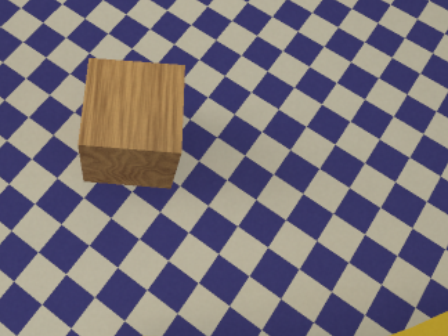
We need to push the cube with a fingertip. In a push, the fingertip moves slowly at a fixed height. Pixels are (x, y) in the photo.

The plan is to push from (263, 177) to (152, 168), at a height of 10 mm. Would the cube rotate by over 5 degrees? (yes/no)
yes
